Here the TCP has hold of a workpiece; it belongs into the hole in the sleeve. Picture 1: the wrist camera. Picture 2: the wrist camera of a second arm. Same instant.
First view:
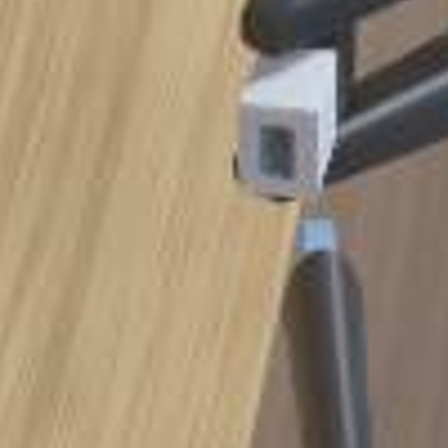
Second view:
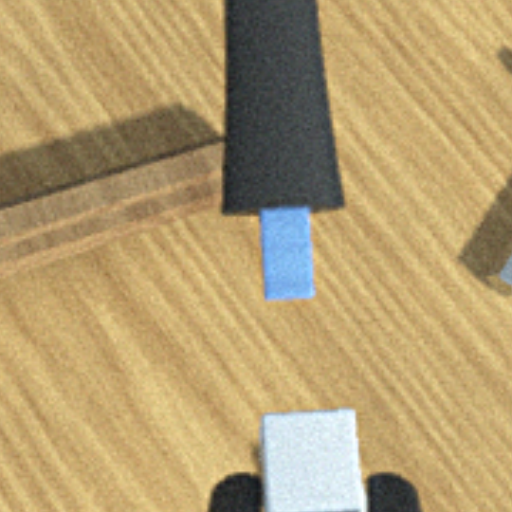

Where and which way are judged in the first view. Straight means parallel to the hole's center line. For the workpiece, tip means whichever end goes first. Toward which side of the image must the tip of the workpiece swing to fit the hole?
Right
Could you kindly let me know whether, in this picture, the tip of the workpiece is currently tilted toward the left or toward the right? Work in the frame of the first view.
The tip is tilted toward the left.
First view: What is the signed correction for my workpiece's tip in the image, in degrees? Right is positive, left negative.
13.5°
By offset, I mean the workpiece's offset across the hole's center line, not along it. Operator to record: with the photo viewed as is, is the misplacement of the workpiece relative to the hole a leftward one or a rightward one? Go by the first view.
Rightward
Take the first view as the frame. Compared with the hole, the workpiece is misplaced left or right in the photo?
Right
